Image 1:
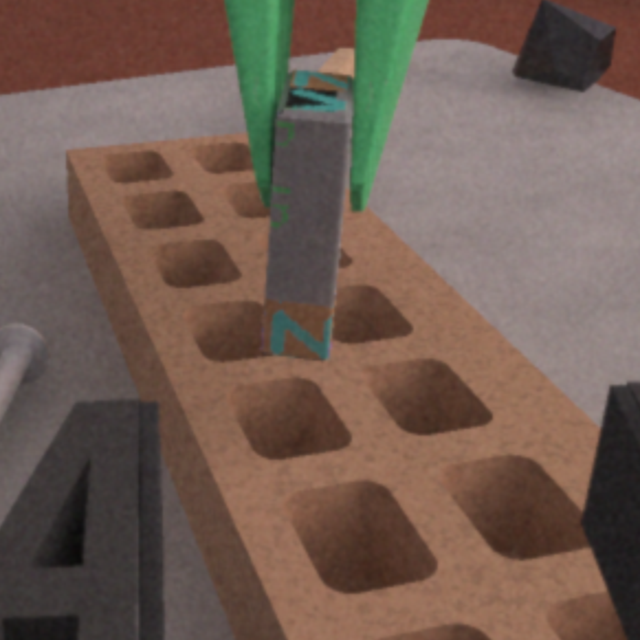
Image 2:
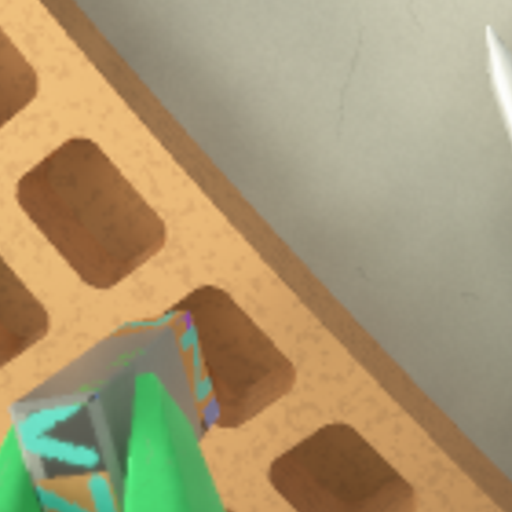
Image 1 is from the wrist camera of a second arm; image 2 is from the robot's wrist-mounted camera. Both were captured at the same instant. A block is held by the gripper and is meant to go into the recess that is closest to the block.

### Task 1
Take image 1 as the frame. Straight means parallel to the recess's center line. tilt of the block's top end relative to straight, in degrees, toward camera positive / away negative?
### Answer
+6°

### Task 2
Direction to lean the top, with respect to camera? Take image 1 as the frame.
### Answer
Away from the camera.

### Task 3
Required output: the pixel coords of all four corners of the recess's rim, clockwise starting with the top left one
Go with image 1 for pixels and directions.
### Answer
[219, 388], [310, 374], [359, 446], [259, 463]

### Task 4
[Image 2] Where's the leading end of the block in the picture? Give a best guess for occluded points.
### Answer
[171, 368]

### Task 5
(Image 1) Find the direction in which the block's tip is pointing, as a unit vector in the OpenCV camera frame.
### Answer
[-0.04, 0.93, 0.37]

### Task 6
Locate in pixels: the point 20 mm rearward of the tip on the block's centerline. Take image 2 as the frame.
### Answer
[126, 414]

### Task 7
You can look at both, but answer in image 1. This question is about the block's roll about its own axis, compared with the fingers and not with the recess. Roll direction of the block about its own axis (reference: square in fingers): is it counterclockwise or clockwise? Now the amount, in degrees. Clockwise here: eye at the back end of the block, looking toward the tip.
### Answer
0°

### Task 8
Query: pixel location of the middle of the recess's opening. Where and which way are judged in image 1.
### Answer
[286, 416]

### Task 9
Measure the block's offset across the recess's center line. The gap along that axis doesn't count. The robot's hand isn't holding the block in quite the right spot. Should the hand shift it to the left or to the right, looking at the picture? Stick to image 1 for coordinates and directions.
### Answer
It should shift it to the left.

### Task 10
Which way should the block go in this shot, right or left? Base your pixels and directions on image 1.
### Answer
It should go left.

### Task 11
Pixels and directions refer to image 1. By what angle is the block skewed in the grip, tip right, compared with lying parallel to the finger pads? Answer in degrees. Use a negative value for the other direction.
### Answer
-4

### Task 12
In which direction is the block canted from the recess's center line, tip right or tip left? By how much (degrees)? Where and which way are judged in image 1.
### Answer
3° left

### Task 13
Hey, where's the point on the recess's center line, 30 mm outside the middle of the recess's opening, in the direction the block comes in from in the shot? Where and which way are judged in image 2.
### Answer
[187, 439]

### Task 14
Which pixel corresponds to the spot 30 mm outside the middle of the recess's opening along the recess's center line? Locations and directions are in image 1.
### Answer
[288, 243]

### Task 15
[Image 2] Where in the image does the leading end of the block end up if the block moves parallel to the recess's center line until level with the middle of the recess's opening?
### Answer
[192, 325]

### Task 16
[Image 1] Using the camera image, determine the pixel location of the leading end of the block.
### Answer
[298, 330]

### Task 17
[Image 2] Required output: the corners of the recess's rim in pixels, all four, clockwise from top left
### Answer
[131, 336], [212, 275], [307, 378], [224, 437]

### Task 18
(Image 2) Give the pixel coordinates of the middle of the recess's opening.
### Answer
[218, 358]

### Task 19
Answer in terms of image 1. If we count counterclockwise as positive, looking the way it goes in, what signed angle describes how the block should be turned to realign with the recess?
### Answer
24°

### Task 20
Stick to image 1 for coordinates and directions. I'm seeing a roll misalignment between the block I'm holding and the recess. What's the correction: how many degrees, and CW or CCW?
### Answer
24° CCW

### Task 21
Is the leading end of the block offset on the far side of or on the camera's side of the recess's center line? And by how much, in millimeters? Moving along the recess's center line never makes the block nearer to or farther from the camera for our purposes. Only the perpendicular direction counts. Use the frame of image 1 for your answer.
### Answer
6.5 mm to the camera's side

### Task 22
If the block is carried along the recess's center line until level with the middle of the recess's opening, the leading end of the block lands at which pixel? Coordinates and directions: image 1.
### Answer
[297, 439]
